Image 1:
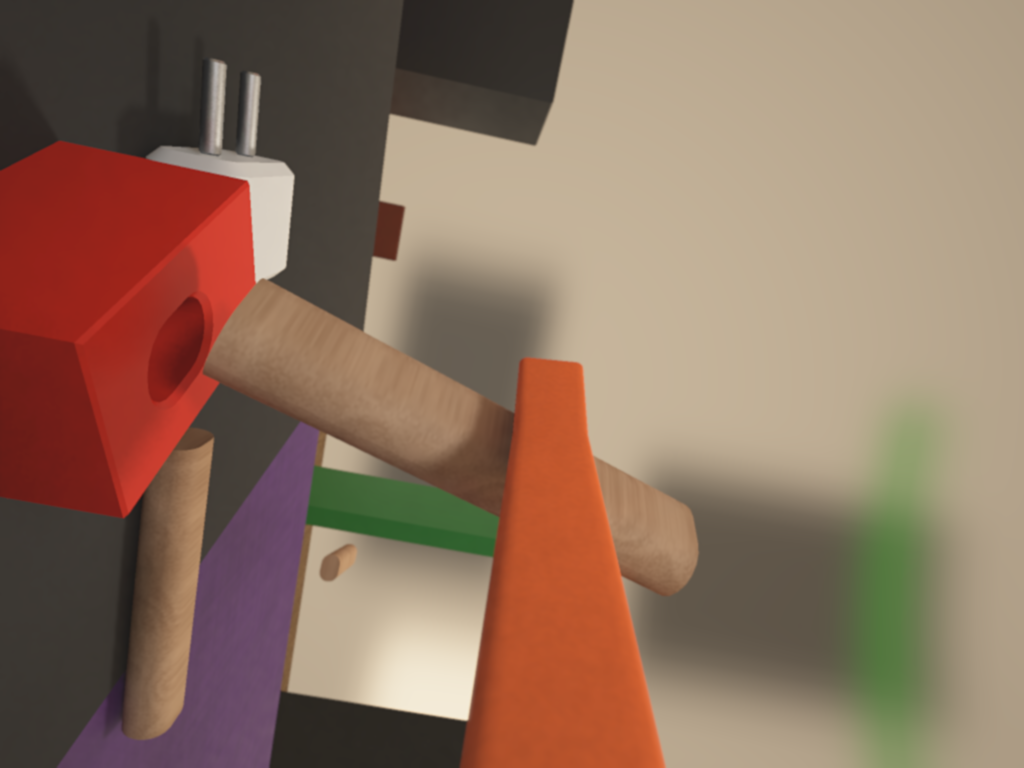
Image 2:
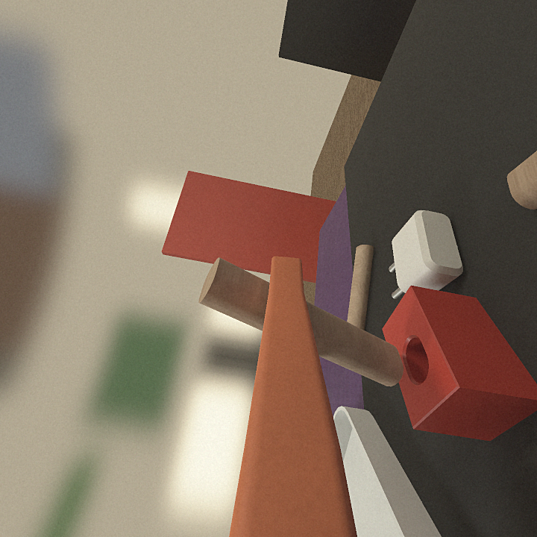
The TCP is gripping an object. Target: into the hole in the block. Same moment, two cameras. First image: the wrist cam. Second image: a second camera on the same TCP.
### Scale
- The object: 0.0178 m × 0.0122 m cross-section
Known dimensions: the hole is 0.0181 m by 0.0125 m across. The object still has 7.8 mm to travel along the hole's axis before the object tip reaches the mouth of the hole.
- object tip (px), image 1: (234, 324)
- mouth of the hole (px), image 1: (183, 349)
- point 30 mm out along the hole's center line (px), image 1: (386, 388)
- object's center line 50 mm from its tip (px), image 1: (528, 475)
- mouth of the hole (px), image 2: (414, 359)
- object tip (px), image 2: (388, 364)
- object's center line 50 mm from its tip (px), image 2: (286, 315)
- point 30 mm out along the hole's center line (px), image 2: (340, 346)
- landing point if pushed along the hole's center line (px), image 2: (407, 367)
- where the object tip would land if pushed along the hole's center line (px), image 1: (178, 314)
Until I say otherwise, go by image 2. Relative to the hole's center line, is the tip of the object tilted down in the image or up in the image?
down
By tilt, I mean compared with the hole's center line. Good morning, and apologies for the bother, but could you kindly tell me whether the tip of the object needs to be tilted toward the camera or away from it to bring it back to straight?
Toward
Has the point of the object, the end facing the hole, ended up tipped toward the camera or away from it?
Away from it
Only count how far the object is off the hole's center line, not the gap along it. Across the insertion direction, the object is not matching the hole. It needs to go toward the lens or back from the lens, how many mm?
Toward the lens, 4.9 mm.
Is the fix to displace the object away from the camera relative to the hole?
No
